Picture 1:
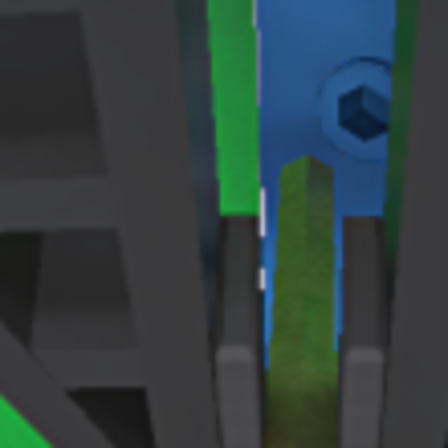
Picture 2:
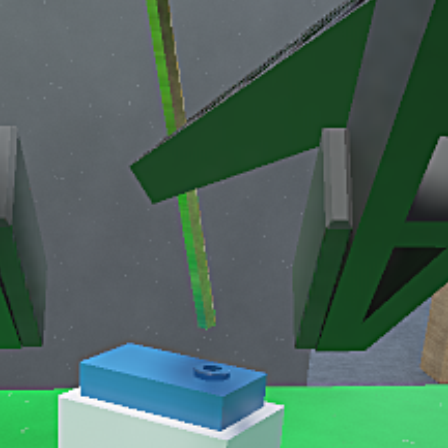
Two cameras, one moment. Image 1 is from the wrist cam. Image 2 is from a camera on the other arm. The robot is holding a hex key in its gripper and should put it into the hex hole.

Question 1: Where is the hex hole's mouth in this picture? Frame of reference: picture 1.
(364,113)

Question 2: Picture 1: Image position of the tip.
(306,180)

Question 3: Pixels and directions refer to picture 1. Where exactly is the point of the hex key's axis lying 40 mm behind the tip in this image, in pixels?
(302,398)

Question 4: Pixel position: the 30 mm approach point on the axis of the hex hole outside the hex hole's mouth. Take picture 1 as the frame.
(227,222)

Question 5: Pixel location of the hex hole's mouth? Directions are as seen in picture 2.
(212,368)

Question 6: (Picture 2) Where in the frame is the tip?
(207,324)

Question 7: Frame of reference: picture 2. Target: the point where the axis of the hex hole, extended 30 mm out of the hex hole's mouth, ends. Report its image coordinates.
(220,250)

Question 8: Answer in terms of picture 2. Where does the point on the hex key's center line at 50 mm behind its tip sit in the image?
(177,131)

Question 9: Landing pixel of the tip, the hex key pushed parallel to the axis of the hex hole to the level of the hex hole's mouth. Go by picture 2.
(204,364)

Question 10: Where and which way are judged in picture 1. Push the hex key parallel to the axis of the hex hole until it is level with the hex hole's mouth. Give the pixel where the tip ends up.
(350,144)

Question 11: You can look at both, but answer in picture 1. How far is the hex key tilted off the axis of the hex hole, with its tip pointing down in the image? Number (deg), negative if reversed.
-1

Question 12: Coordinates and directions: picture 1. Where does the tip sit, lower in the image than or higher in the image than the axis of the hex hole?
Lower

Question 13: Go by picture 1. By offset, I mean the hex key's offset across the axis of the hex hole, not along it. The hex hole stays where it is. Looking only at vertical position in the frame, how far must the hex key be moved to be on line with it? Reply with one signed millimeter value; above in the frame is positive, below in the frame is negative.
+3.1 mm

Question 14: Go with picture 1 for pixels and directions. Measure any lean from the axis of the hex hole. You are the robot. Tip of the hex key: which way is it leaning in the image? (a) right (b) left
b

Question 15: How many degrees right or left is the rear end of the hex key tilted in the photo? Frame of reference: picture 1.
21° right.

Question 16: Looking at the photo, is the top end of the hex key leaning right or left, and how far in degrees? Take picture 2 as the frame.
Left, 11°

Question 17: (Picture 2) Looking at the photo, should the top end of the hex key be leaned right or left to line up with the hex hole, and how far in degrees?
Right, 11°

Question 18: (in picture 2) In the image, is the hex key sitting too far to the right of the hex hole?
No

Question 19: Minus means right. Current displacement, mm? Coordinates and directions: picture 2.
2.1 mm
